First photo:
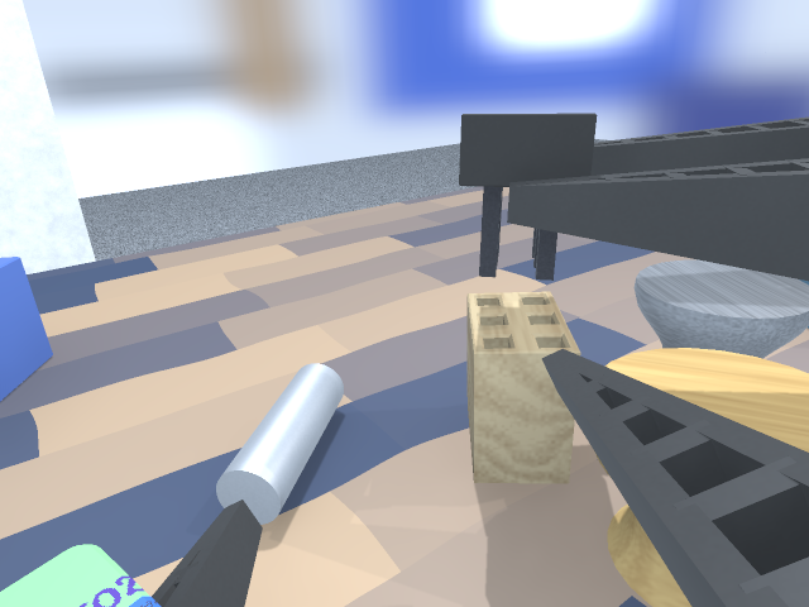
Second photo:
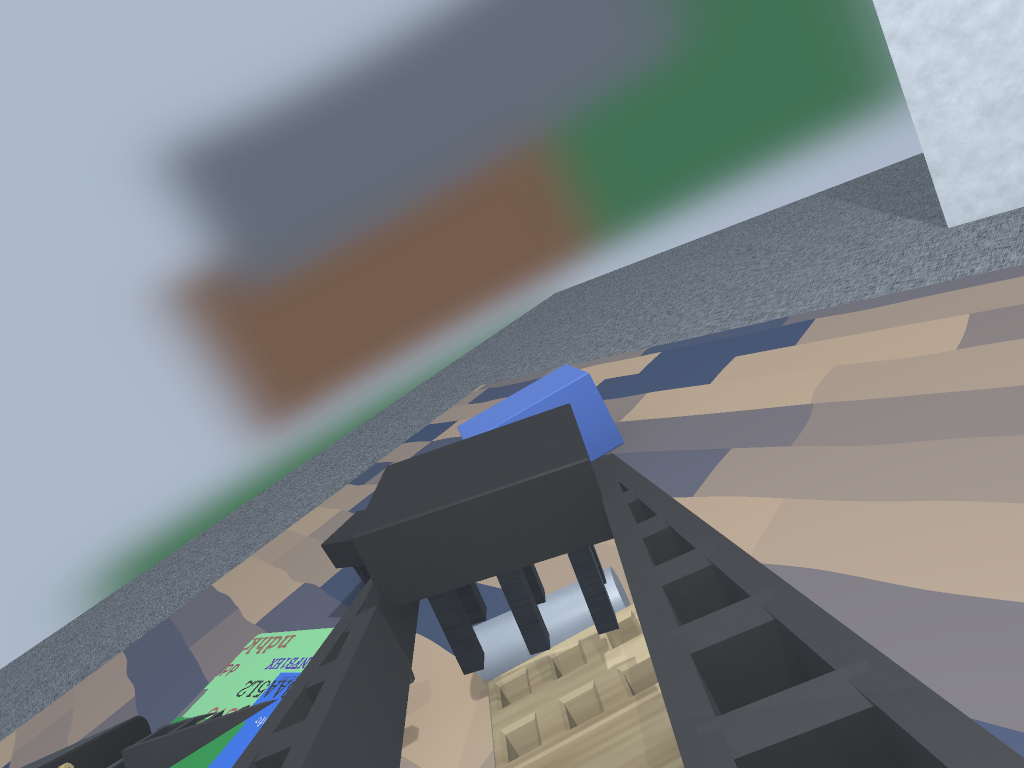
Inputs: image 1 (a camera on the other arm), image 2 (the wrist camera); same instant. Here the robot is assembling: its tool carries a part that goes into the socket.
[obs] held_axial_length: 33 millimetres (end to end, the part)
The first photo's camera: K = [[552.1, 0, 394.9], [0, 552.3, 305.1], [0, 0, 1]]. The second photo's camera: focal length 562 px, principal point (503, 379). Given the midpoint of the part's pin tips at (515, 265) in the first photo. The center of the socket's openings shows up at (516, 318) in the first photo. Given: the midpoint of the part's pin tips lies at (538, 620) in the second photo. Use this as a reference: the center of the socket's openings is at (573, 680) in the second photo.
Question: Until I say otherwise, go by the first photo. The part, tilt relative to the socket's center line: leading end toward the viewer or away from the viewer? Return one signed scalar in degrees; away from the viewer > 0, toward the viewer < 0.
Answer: -8
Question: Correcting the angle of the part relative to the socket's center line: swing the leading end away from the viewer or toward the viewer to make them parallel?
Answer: Away
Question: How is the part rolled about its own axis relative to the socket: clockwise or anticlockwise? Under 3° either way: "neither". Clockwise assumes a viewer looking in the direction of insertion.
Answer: Clockwise
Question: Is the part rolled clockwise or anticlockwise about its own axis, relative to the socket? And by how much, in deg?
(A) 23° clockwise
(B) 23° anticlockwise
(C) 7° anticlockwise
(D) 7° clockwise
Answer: D
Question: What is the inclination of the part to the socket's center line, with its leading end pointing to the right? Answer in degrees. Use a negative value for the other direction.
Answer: -2
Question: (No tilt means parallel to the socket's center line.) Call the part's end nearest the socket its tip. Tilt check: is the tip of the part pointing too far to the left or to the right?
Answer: left
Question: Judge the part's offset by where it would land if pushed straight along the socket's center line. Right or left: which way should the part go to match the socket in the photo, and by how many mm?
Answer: Right, 0.8 mm
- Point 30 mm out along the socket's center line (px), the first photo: (521, 197)
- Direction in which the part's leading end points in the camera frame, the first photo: [-0.01, 0.96, 0.28]
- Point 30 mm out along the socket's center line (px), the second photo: (496, 551)
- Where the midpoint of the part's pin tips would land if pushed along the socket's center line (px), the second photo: (572, 677)
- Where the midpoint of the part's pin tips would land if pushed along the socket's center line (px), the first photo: (513, 318)
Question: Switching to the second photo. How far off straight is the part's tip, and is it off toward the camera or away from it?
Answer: 4°, away from the camera
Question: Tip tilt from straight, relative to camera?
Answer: 4° away from the camera.
